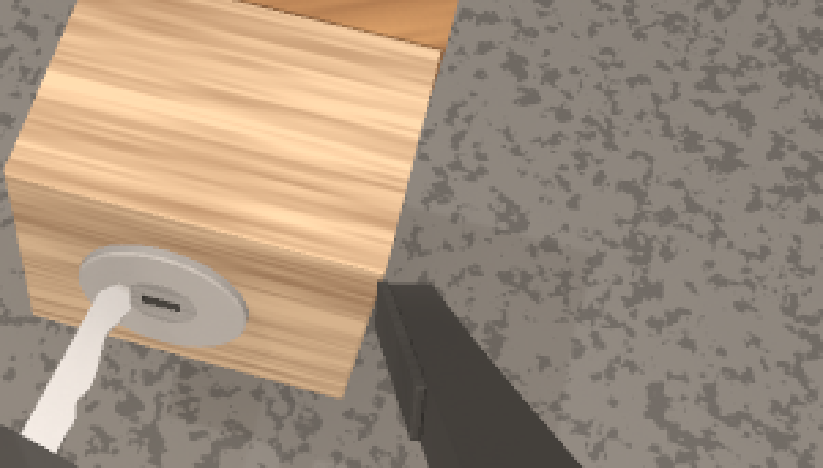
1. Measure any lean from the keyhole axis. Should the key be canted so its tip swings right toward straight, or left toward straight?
Left
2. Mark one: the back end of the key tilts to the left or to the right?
left
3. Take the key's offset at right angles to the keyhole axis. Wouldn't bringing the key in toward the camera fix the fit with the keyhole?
No
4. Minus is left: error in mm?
-7 mm
